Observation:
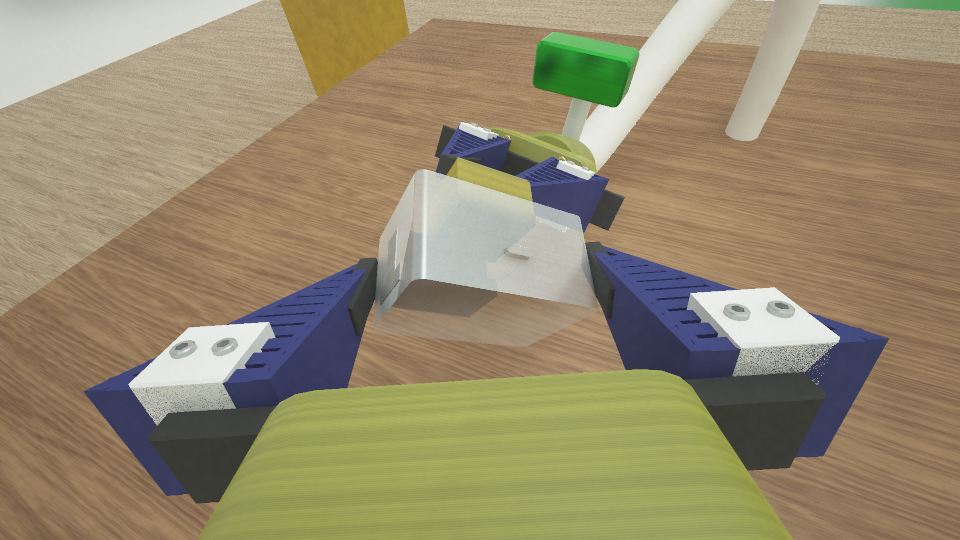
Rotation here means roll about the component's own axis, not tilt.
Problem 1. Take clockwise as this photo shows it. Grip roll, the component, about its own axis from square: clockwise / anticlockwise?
clockwise

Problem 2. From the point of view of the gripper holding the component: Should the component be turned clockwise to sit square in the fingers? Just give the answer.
no

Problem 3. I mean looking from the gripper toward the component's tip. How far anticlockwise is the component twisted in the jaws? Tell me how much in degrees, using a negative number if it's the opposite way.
-31
